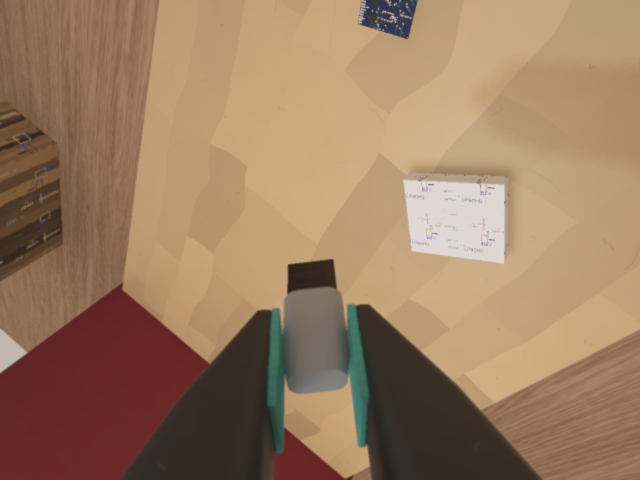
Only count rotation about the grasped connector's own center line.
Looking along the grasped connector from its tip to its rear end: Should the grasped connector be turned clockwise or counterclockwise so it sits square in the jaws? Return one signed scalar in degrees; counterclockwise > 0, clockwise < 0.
5
